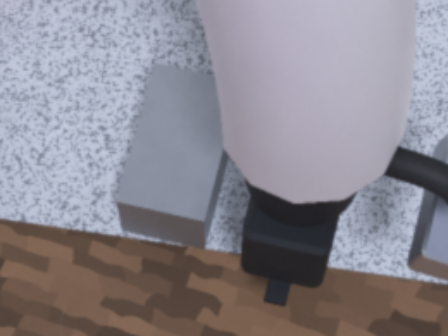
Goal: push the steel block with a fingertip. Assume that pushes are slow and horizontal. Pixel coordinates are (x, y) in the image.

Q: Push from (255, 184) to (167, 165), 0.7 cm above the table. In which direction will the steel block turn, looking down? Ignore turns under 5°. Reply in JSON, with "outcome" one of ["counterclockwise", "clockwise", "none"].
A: {"outcome": "none"}
